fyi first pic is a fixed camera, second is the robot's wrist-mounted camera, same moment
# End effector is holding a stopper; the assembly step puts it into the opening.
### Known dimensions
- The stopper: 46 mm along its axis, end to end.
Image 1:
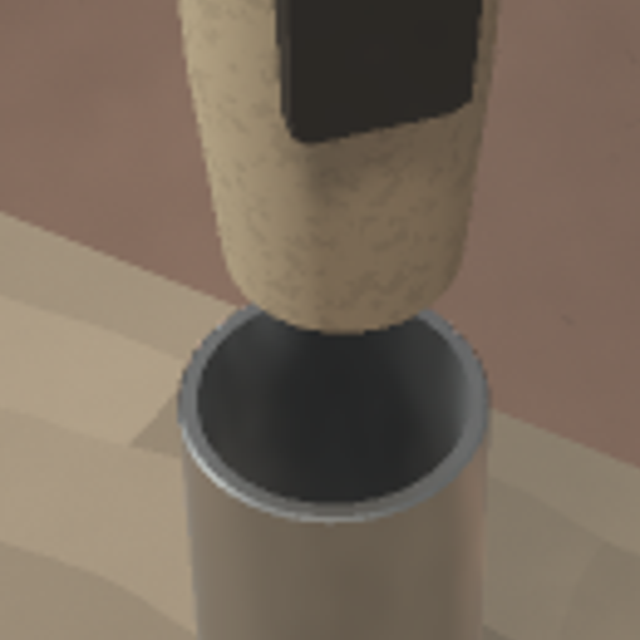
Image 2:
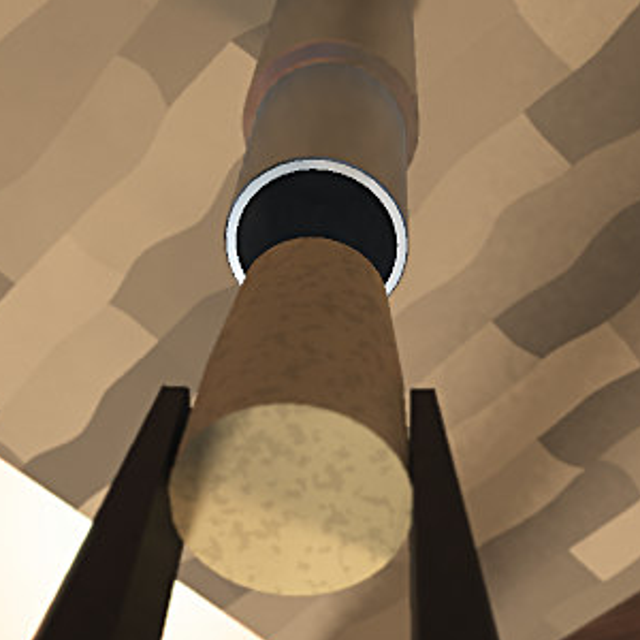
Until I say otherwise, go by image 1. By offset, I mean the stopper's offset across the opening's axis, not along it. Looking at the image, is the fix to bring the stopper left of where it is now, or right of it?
The fix is to bring it left.
